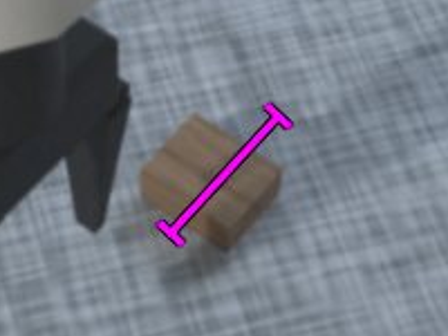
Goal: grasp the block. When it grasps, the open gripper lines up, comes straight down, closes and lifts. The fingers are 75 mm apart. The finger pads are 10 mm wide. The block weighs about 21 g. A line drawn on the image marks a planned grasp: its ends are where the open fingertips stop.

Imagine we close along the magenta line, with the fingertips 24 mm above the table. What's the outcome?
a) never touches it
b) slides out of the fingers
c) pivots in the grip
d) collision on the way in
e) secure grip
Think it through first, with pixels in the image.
Open fingertips: (170, 233) and (278, 116)
Way in: clear.
Between the pads: nothing. They close 4 mm short of it.
Answer: a
